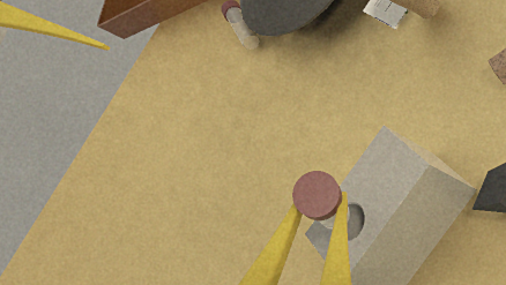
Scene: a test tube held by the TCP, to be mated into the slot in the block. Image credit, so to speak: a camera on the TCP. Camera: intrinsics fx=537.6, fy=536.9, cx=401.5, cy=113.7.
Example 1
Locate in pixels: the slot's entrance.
(349, 221)
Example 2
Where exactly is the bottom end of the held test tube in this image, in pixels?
(335, 214)
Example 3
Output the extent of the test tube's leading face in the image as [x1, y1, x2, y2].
[321, 201, 348, 228]
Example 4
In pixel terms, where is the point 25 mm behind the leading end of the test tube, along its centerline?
(326, 205)
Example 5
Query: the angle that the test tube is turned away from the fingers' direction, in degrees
36.1
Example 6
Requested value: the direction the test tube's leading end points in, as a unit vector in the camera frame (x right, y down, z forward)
[0.00, 0.31, 0.95]
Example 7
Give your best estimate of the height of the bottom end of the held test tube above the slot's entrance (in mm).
10.2
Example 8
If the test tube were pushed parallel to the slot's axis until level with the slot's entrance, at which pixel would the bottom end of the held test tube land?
(351, 219)
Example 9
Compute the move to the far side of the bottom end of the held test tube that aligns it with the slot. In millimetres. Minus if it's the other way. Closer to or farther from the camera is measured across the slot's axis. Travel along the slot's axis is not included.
0.8
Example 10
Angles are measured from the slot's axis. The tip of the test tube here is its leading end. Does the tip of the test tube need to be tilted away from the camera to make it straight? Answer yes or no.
no
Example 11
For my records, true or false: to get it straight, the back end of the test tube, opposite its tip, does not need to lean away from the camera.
False
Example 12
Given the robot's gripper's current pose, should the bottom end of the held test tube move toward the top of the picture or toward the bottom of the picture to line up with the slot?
down
